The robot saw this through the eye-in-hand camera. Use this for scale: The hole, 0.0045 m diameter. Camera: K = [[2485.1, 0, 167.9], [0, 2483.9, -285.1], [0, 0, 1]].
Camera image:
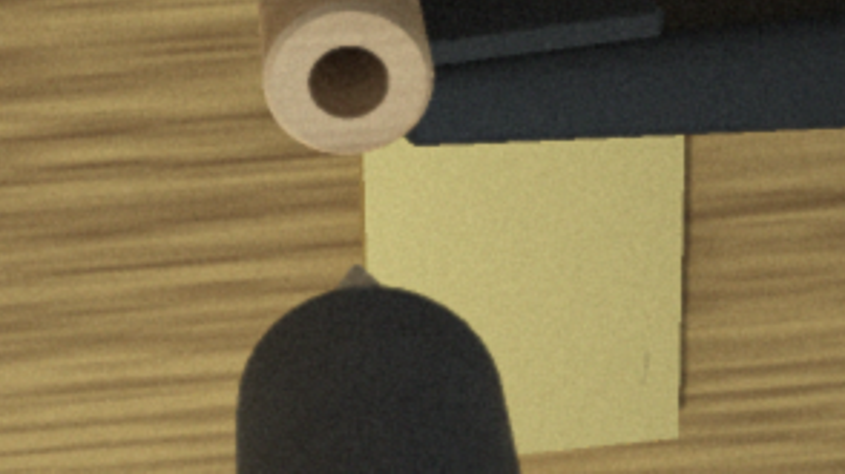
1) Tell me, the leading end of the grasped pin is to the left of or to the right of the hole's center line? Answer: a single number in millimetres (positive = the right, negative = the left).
-0.9

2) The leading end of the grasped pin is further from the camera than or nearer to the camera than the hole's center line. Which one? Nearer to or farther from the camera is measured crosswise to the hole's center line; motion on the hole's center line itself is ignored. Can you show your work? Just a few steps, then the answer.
Leading end at (356, 269), hole at (348, 82)
Gap along the axis ≈ 10.4 mm
Pushed straight in, it lands at (343, 170)
Its miss has a component of 86.6 px further from the camera
Scale that way ≈ 16.02 px/mm
Offset = 86.6 / 16.02 = 5.4 mm
Final answer: further

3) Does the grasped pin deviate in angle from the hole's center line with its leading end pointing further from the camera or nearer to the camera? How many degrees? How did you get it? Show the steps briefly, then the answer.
If it were straight, the grasped pin would be seen about 32° from end-on
It's seen about 23° from end-on
Its tail end leans 32 - 23 = 9° nearer to the camera, so its leading end points further from the camera
Final answer: 9° further

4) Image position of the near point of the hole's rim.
(343, 45)

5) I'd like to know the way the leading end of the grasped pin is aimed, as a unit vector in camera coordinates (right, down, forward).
[0.03, -0.18, 0.98]

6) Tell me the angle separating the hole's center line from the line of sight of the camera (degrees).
28

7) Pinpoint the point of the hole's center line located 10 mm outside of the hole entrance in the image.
(361, 172)

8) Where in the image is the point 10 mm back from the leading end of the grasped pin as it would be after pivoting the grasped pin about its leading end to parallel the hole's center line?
(370, 380)
